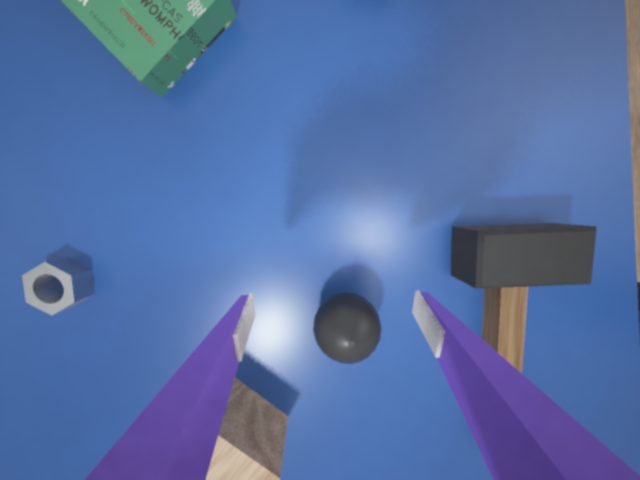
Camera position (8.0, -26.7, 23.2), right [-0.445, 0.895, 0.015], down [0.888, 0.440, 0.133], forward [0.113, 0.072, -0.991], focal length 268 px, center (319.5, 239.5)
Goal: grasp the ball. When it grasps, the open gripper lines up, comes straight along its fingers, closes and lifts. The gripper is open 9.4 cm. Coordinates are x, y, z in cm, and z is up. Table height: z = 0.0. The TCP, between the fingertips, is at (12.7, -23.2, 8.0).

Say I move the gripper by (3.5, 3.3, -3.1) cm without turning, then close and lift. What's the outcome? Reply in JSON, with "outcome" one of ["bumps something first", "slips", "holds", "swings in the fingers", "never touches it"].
{"outcome": "slips"}
